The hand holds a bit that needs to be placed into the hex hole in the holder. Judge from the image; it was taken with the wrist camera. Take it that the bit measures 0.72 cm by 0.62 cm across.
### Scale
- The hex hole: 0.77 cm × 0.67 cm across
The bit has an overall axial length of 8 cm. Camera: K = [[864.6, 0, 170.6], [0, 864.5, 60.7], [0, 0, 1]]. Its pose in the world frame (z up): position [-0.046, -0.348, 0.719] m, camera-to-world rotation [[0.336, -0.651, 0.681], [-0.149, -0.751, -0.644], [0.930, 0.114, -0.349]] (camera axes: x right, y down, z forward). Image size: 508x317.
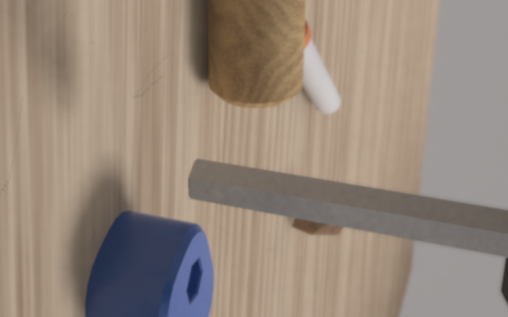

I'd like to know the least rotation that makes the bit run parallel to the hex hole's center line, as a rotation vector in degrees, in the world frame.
[2, 1, 0]
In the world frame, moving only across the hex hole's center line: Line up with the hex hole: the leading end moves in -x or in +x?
-x
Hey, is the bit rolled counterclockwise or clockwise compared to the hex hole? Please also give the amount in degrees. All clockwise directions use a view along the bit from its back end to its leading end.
Clockwise, 20°
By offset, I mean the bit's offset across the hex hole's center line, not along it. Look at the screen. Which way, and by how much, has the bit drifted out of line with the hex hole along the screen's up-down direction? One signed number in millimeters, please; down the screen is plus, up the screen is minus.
-16.1 mm
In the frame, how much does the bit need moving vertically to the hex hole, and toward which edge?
16.1 mm, toward the bottom edge
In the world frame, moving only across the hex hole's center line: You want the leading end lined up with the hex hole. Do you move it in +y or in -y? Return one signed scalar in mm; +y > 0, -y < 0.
-25.9
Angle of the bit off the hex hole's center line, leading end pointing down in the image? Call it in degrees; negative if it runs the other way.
0
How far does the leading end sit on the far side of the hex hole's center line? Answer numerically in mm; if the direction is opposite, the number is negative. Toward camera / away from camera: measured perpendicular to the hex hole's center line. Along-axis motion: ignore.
-20.4
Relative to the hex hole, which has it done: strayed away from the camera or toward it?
toward
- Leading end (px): (194, 178)
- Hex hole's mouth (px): (194, 280)
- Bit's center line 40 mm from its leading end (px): (465, 226)
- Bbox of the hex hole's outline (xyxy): [187, 259, 201, 301]
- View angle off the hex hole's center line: 73°
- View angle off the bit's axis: 70°
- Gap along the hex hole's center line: 3.2 mm
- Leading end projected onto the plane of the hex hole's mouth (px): (175, 175)
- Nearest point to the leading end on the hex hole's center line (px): (212, 284)
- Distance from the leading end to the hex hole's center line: 26.0 mm
